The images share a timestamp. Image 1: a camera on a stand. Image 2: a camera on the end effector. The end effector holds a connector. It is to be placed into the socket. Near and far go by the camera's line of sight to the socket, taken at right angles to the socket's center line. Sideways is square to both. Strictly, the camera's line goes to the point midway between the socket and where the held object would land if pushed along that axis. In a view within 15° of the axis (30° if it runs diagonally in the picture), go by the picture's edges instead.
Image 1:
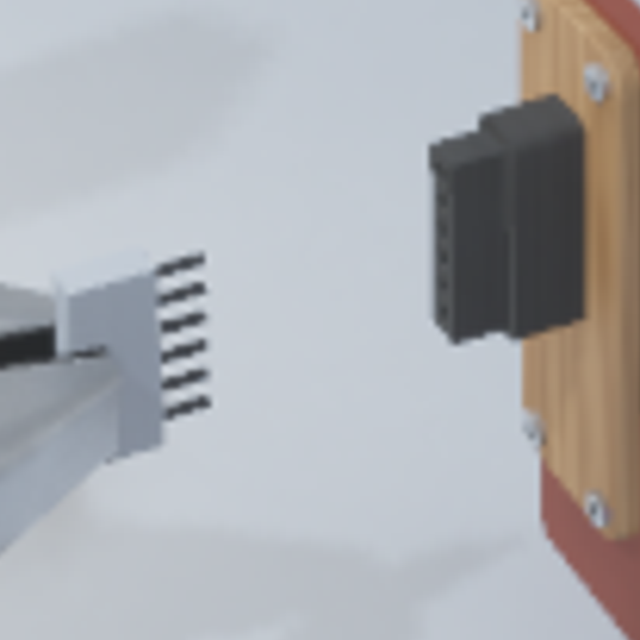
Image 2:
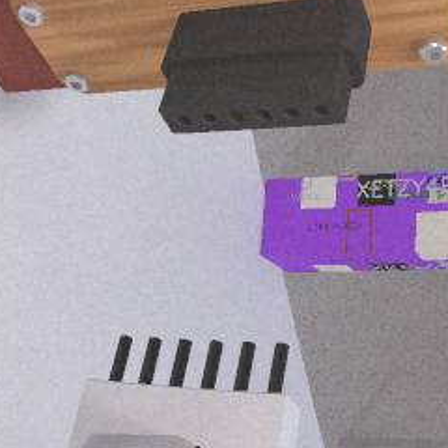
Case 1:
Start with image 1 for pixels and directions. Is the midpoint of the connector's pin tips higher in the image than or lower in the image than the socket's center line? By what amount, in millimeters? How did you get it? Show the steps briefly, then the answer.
Leading end at [205, 330], socket at [442, 245]
Gap along the axis ≈ 40.5 mm
Pushed straight in, it lands at [449, 257]
Its miss has a component of 14.0 px down in the image
Scale that way ≈ 6.94 px/mm
Offset = 14.0 / 6.94 = 2.0 mm
Answer: 2.0 mm lower

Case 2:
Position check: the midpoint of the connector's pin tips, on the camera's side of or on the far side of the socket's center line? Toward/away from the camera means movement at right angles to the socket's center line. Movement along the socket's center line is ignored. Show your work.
Image 1: leading end at [205, 330], socket at [442, 245]
Image 2: leading end at [201, 342], socket at [249, 116]
Let g be the gap along the axis, d the offset away from image 1's camera, and s the offset downward in image 1
s ≈ 2.0 mm
In image 1 it looks 37.2 mm out along the axis: 0.93 g + 0.36 d = 37.2
In image 2 it looks 0.7 mm across the axis (right is positive): -0.93 d - 0.37 s = 0.7
Solving: g = 40.6 mm, d = -1.5 mm
Answer: camera's side

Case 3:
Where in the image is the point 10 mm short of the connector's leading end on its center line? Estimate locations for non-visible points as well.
[143, 348]

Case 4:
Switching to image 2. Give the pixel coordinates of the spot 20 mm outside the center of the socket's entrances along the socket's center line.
[225, 216]

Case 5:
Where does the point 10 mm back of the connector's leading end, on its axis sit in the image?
[187, 404]

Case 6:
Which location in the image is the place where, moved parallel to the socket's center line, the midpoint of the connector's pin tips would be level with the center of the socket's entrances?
[251, 125]
